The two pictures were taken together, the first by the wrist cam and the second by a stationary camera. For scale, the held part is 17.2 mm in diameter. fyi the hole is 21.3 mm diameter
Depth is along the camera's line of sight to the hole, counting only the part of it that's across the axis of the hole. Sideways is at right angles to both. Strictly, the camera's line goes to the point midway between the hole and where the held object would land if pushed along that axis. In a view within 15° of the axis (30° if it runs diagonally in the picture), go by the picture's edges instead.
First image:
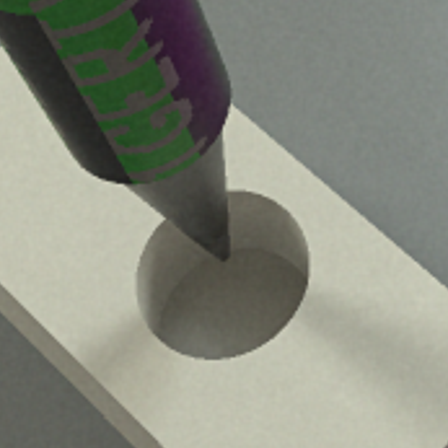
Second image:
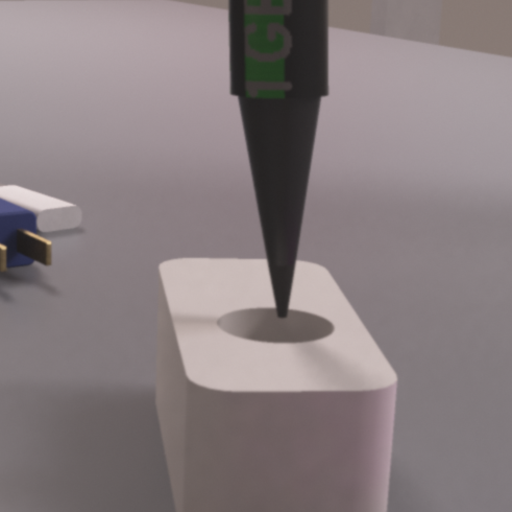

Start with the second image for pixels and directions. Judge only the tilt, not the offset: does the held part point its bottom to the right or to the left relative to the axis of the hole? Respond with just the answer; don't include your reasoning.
Right

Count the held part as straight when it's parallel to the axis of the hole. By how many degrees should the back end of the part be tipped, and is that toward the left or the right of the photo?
4°, toward the right.

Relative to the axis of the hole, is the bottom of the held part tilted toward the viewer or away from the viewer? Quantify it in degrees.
Toward, 4°

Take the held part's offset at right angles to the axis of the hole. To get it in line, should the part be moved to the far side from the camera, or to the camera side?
To the camera side, 1.4 mm.

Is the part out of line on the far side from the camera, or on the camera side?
On the far side from the camera, 1.4 mm.

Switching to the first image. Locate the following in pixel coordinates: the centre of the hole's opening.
(223, 271)

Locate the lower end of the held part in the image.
(223, 254)

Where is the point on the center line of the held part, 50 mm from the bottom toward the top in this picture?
(123, 57)

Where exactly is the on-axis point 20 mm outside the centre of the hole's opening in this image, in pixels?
(205, 207)

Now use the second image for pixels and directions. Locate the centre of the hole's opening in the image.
(276, 324)

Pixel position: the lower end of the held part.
(282, 317)

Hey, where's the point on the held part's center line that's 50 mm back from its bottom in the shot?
(278, 35)

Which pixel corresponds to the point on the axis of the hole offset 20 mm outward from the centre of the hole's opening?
(281, 217)

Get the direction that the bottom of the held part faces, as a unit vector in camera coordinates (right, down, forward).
[-0.02, 0.97, 0.25]

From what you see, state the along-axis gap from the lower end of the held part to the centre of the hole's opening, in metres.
0.0011 m

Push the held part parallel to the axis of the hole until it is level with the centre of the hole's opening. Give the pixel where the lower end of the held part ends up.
(282, 322)

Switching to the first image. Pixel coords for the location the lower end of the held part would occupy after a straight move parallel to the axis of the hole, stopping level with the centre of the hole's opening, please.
(224, 257)
